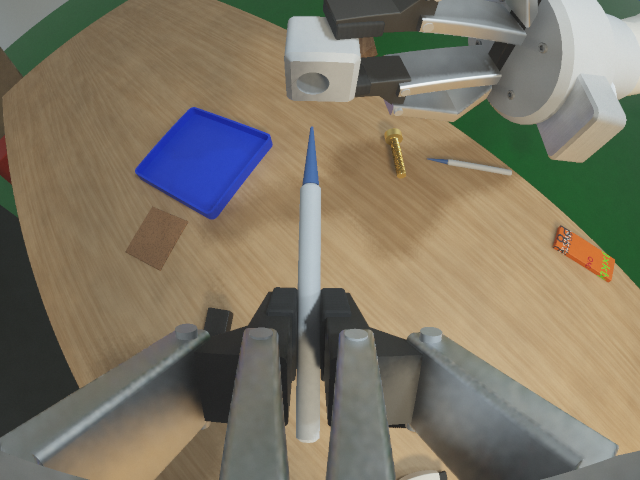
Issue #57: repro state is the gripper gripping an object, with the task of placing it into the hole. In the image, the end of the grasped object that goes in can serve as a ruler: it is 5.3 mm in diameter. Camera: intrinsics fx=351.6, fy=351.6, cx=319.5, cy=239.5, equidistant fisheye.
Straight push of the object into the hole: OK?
Yes. It's lined up and straight, so slide it straight in.
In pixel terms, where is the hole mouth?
(312, 83)
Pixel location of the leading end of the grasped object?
(311, 127)
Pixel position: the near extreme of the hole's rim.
(313, 72)
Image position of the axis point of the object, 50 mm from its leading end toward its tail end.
(309, 273)
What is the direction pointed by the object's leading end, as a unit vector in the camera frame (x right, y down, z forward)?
[0.01, -0.95, 0.31]
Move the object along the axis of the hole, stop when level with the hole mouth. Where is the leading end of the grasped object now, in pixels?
(312, 83)
